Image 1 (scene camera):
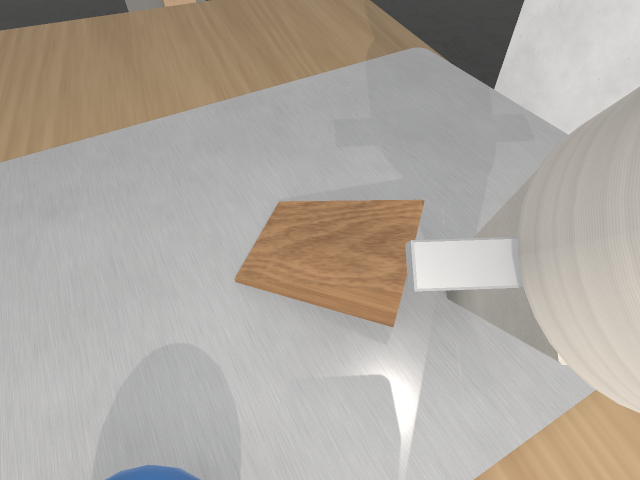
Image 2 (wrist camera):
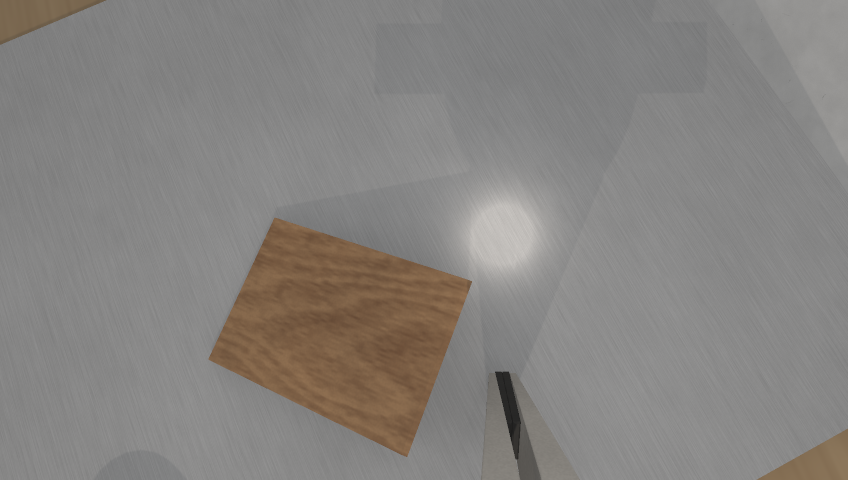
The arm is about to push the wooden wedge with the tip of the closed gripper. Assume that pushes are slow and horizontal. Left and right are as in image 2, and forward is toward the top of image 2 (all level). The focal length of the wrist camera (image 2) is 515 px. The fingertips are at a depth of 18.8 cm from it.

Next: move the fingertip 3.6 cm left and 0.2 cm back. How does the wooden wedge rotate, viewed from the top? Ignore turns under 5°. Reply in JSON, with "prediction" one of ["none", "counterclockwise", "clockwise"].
{"prediction": "clockwise"}

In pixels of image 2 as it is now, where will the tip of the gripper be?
(402, 393)

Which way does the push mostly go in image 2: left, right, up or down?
left
